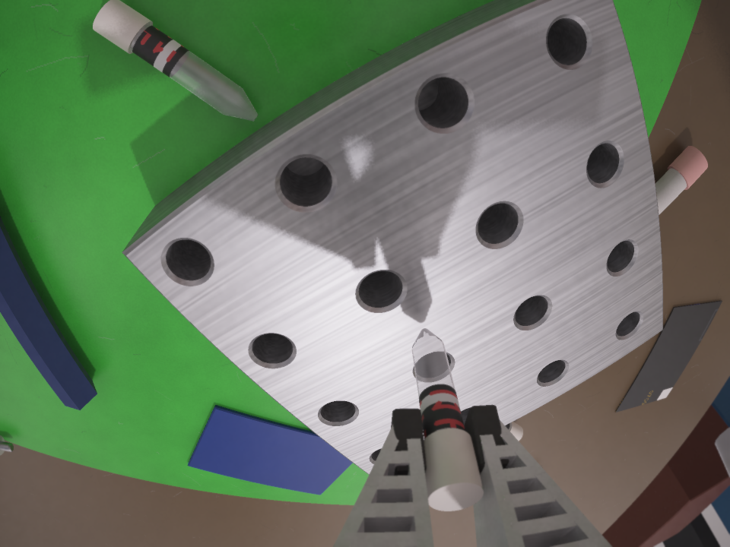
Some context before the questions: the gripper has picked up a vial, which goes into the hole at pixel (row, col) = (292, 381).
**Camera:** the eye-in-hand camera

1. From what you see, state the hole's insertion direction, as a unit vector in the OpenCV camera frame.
[-0.14, -0.53, 0.84]

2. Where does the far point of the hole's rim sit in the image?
(387, 308)

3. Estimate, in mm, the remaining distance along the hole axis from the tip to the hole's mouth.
2.8 mm

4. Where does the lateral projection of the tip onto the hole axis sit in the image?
(383, 298)

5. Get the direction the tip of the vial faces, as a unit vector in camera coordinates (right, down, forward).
[0.00, -0.47, 0.88]

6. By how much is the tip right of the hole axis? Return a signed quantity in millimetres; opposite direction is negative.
7.5

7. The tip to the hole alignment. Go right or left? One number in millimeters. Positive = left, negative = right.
7.5

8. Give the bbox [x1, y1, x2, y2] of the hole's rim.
[359, 273, 403, 310]

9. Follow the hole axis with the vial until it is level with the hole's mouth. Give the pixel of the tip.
(422, 325)

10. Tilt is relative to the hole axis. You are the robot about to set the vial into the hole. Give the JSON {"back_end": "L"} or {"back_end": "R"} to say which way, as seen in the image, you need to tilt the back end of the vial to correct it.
{"back_end": "R"}

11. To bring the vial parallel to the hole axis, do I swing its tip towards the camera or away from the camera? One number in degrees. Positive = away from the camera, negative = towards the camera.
-7

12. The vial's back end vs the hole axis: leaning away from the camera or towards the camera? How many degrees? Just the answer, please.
towards, 7 degrees

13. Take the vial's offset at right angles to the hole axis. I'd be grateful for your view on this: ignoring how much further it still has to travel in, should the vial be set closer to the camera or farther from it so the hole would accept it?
closer

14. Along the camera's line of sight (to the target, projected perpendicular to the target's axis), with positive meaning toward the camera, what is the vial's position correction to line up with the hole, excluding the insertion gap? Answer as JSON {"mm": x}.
{"mm": 16.2}

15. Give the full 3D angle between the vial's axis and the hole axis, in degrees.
9 degrees
